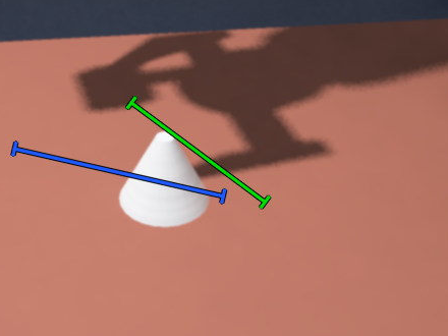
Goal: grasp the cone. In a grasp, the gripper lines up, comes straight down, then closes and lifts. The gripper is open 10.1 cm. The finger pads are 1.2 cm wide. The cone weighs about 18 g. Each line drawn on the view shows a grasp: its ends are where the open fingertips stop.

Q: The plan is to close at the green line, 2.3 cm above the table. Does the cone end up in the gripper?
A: No.
